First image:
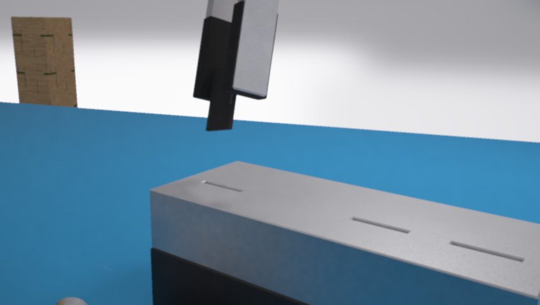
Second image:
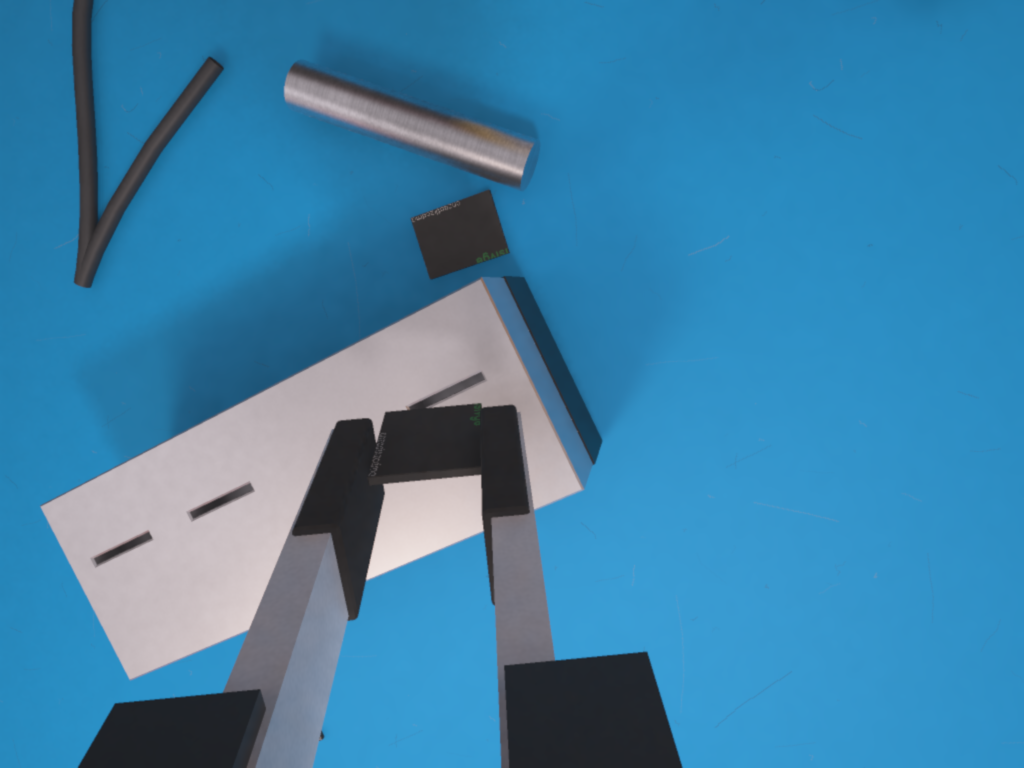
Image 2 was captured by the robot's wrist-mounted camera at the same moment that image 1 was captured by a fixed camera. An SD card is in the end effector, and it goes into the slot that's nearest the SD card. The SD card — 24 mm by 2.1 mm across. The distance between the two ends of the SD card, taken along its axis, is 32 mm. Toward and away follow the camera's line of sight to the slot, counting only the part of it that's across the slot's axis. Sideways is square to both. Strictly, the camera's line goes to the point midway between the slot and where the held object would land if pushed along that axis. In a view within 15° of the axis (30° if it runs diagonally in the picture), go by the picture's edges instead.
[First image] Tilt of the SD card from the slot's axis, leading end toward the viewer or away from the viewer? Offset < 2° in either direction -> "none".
Toward
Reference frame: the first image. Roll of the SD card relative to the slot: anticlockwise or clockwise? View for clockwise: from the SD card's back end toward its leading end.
Clockwise
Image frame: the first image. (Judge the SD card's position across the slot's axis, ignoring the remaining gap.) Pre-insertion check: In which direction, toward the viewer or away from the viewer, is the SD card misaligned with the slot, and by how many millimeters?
Away from the viewer, 4.6 mm
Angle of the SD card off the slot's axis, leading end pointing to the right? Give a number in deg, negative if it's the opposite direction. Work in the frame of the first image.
-8
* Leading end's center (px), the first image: (218, 130)
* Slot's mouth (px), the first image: (222, 185)
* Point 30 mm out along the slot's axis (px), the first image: (221, 125)
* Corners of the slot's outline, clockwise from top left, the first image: (202, 181), (205, 180), (243, 190), (240, 191)
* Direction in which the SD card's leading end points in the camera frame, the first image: [-0.13, 0.99, -0.10]
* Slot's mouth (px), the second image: (445, 393)
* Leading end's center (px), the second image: (433, 410)
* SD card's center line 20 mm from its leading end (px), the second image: (429, 448)
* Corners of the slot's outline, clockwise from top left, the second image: (407, 406), (480, 371), (484, 379), (411, 414)
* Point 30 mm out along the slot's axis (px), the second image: (411, 411)
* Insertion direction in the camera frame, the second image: [0.19, -0.14, 0.97]
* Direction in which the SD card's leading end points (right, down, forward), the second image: [-0.05, -0.39, 0.92]
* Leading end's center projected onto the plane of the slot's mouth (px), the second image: (462, 394)
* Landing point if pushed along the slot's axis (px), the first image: (218, 183)
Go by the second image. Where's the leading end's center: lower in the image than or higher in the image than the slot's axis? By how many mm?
2.5 mm lower
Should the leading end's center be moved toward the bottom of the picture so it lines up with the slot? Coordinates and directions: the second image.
No
